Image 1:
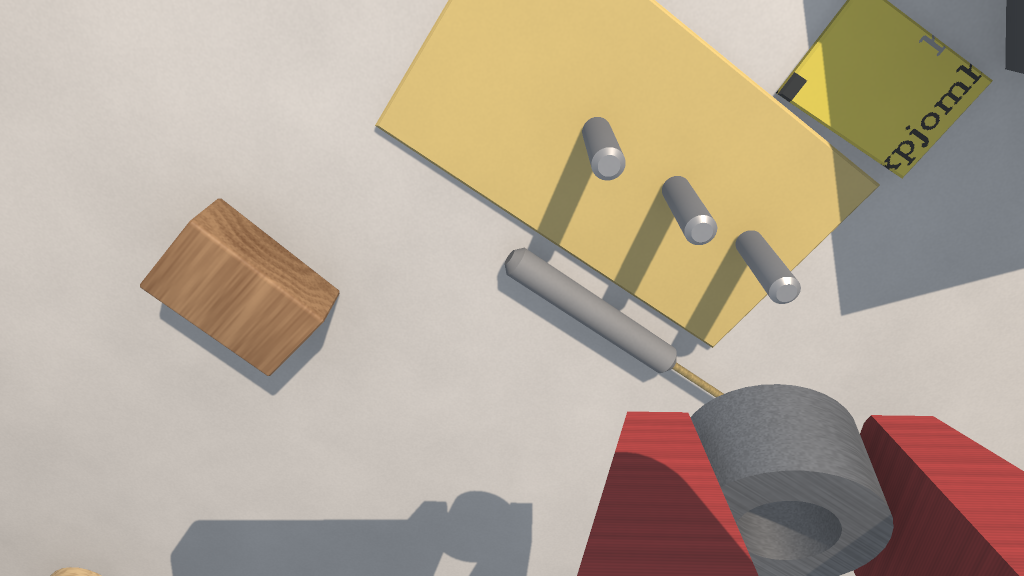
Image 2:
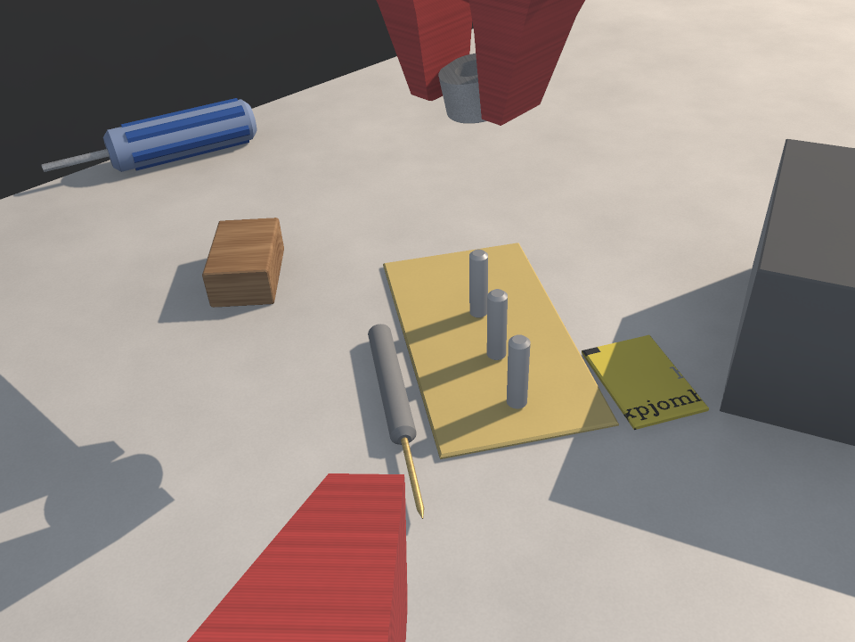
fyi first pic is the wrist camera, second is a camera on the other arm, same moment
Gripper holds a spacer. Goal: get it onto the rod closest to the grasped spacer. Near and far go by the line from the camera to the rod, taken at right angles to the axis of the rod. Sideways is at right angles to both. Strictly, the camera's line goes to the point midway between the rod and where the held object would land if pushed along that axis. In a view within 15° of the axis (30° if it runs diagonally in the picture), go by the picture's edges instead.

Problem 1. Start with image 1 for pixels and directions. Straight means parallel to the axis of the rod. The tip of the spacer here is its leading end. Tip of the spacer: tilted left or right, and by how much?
Right by 10°
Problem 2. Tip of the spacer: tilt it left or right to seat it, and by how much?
Left by 10°
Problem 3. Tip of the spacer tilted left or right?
Right
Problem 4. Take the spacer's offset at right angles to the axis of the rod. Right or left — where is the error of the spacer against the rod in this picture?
Left
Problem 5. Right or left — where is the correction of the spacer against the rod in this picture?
Right
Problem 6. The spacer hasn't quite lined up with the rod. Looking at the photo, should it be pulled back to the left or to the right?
It should be pulled back to the right.
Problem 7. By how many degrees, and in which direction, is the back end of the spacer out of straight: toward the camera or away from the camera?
4°, away from the camera
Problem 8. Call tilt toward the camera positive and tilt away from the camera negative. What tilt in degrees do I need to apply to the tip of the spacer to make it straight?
-4°
